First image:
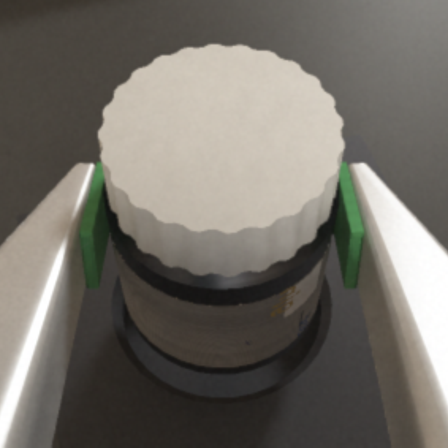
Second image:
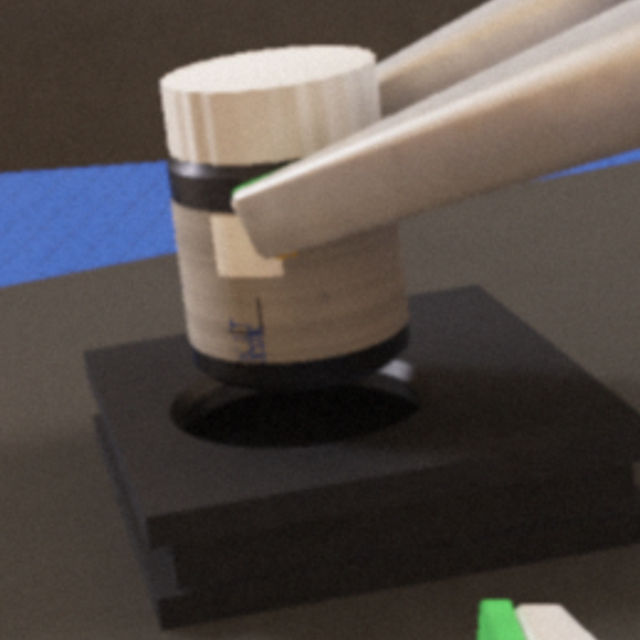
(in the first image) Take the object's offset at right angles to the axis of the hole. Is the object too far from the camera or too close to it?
Too close to the camera, by 1.4 mm.
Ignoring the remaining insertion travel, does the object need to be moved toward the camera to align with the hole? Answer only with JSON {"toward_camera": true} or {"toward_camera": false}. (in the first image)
{"toward_camera": false}
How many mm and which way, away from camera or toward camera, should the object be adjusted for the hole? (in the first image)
1.4 mm away from the camera.
